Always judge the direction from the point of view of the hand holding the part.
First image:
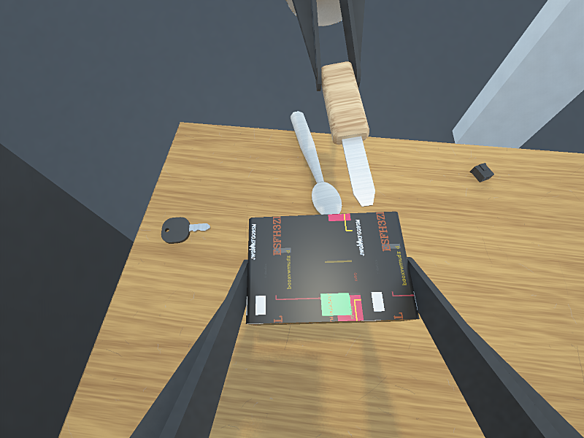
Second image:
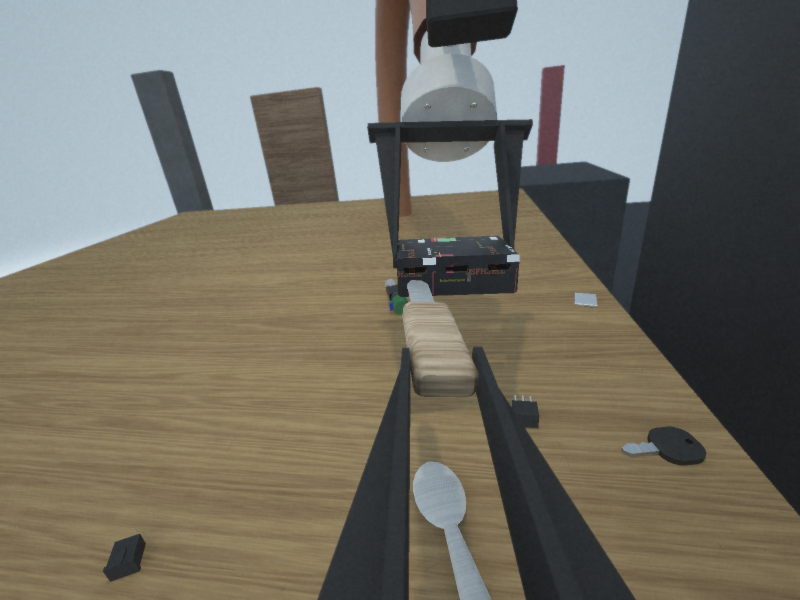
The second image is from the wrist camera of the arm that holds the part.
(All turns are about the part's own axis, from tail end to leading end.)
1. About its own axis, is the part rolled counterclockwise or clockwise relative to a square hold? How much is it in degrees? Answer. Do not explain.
5° clockwise
